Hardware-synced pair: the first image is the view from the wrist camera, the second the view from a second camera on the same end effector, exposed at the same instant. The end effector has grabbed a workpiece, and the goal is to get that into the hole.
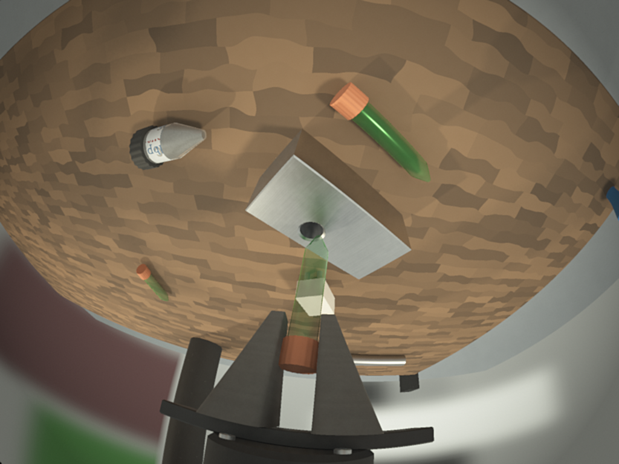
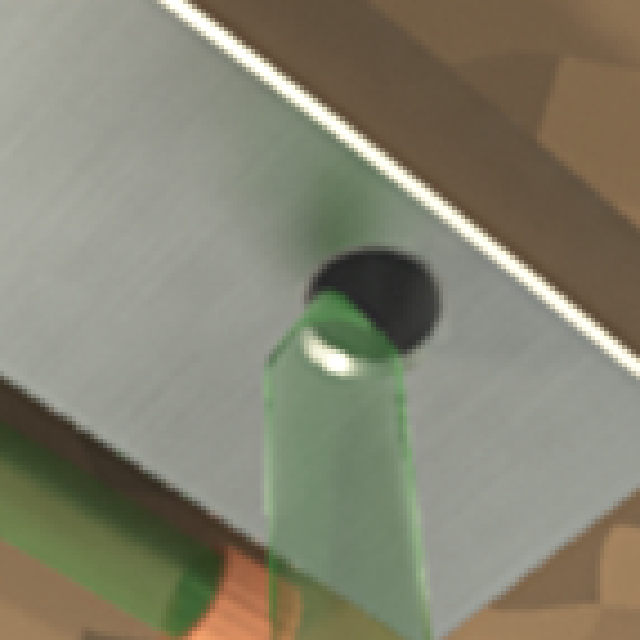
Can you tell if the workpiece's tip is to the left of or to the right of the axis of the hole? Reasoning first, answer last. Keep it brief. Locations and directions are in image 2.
Tip at [328, 305], hole at [373, 312]
Gap along the axis ≈ 1.7 mm
Pushed straight in, it lands at [329, 295]
Its miss has a component of 44.2 px to the left
Scale that way ≈ 10.14 px/mm
Offset = 44.2 / 10.14 = 4.4 mm
Final answer: left
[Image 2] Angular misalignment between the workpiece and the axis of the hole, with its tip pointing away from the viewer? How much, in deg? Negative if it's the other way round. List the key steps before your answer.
If it were straight, the workpiece would be seen about 34° from end-on
It's seen about 35° from end-on
Its rear end leans 35 - 34 = 1° away from the viewer, so its tip points toward the viewer
Final answer: -1
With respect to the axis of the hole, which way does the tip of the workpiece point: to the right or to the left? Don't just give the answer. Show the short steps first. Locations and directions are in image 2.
Tip at [328, 305]
30 mm back along its center line: [342, 508]
If it were straight, that would be at [323, 502]
The difference has a component of 18.6 px to the right
At about 11.77 px/mm, that's 18.6 / 11.77 = 1.6 mm
Its rear end leans asin(1.6 / 30) = 3° that way, so its tip points to the left
Final answer: left
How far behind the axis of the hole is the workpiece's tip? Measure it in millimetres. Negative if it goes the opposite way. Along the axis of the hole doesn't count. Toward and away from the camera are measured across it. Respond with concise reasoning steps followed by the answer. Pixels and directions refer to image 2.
Image 2: tip at [328, 305], hole at [373, 312]
Image 1: tip at [318, 237], hole at [311, 232]
Let g be the gap along the axis, d the offset away from image 2's camera, and s the offset to the right in image 2
s ≈ -4.4 mm
In image 2 it looks -0.8 mm out along the axis: 0.56 g + 0.83 d + 0.02 s = -0.8
In image 1 it looks 2.3 mm out along the axis: 0.71 g - 0.7 d + 0.07 s = 2.3
Solving: g = 1.7 mm, d = -2.0 mm
Final answer: -2.0
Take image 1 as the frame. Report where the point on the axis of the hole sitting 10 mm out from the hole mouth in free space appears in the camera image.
[309, 245]
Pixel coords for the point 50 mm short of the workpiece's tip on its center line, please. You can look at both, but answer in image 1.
[306, 316]
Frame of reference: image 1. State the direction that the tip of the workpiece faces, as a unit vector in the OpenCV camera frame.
[0.12, -0.68, 0.72]
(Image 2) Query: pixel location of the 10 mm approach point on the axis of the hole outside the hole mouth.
[373, 371]
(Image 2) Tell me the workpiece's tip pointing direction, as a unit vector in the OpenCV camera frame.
[-0.05, -0.73, 0.69]
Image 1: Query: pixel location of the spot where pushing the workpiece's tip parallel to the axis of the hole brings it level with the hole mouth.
[319, 234]
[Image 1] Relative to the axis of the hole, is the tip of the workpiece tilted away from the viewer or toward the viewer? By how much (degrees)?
away, 1 degree
